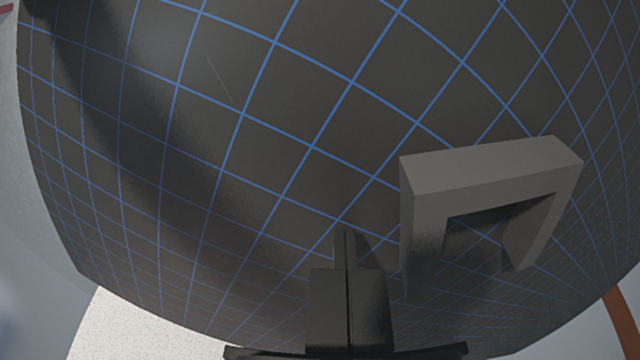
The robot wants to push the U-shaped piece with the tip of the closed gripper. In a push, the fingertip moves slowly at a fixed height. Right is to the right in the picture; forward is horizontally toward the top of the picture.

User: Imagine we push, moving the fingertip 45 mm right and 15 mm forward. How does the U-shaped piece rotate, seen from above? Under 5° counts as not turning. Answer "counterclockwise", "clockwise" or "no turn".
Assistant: no turn

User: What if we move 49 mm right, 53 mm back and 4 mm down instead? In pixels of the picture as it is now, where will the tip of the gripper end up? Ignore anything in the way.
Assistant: (404, 279)
